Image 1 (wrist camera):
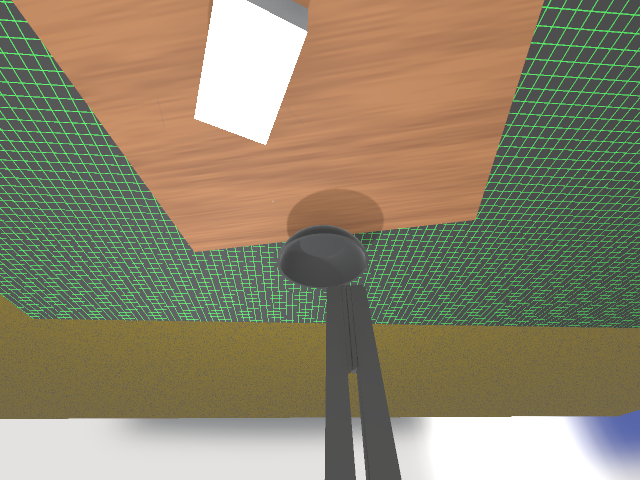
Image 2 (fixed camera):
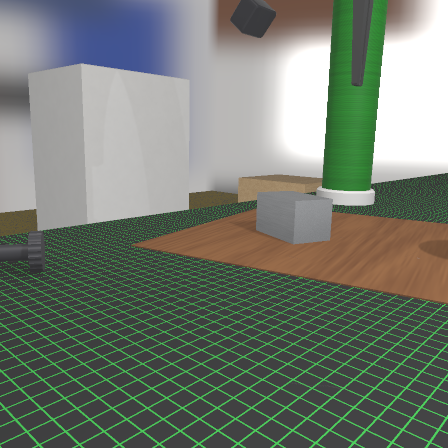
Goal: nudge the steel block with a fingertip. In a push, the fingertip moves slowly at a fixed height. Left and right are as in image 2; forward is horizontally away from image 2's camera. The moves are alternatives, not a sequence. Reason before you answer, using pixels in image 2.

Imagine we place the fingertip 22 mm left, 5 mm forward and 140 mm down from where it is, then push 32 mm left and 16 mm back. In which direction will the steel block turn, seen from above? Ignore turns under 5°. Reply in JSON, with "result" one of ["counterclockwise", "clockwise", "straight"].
Center of mass: [292, 215]
Path: [324, 224] to [296, 227]
Looking along the push, its line passes 1 mm right of the center of mass.
That leaves almost no lever to turn it.
Answer: {"result": "straight"}

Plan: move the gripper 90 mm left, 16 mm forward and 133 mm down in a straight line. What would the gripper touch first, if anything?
Path of the gripper's tip: [356, 85] to [258, 214]
Height above the table: 148 mm to 15 mm
After 132 mm, a finger hits the steel block at [278, 192].
Answer: The steel block

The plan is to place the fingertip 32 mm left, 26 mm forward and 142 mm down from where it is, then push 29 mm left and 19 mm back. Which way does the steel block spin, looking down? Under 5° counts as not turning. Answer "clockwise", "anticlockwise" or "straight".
Center of mass: [292, 215]
Path: [310, 222] to [286, 224]
Looking along the push, its line passes 19 mm right of the center of mass.
Pushing on the right turns it counterclockwise.
Answer: anticlockwise

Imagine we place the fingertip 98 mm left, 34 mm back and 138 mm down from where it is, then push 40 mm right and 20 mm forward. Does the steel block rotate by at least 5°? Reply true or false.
Center of mass: [292, 215]
Path: [254, 228] to [292, 225]
The line of the push goes through the center of mass.
That leaves almost no lever to turn it.
Answer: false

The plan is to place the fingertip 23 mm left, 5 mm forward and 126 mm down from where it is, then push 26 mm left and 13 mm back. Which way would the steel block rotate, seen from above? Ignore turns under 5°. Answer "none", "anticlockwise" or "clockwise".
Center of mass: [292, 215]
Path: [323, 210] to [301, 212]
Looking along the push, its line passes 1 mm right of the center of mass.
That leaves almost no lever to turn it.
Answer: none
